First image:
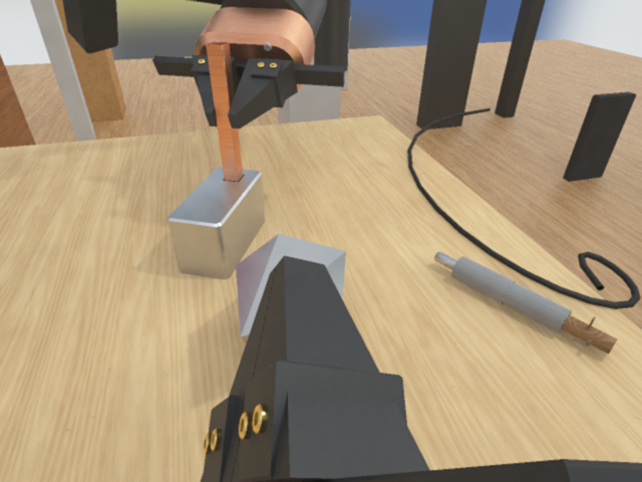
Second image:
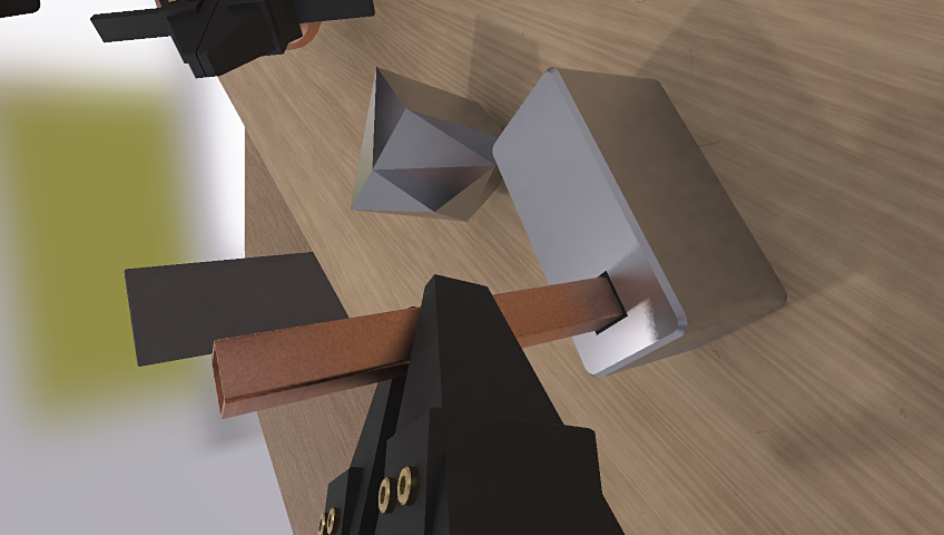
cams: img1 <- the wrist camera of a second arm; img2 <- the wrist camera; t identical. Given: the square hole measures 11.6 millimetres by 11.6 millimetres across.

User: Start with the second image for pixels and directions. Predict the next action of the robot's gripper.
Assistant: It's lined up and straight, so push it straight in.
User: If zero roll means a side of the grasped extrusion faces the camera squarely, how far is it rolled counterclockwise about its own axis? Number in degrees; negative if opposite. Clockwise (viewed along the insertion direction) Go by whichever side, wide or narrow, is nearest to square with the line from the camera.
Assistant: 17
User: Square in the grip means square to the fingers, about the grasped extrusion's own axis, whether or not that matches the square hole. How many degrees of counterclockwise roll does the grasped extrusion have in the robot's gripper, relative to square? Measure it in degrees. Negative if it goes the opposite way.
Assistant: 0
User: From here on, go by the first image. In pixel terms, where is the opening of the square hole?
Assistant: (233, 177)
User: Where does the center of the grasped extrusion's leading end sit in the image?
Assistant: (233, 177)
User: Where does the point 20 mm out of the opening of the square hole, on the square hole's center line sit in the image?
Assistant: (230, 149)
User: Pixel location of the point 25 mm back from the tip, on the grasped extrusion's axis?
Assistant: (229, 141)
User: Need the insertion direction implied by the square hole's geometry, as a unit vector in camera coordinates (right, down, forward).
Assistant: [-0.01, 0.82, 0.57]
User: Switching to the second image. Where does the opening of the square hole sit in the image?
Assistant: (601, 303)
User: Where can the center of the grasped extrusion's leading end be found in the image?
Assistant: (600, 303)
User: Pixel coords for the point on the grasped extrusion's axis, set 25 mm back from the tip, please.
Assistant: (516, 320)
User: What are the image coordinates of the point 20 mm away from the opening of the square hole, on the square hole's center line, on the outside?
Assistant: (535, 316)
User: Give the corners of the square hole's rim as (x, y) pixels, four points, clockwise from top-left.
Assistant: (577, 292), (606, 270), (628, 315), (596, 335)
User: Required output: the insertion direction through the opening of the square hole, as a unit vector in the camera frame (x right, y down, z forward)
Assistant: [0.84, -0.11, 0.53]
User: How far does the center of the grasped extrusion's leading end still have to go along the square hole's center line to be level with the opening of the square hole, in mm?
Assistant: 0.2 mm
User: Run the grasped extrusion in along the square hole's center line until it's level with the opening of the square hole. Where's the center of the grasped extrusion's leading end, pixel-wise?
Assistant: (601, 303)
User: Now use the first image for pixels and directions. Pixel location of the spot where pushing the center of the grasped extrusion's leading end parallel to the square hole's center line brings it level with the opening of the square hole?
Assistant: (233, 177)
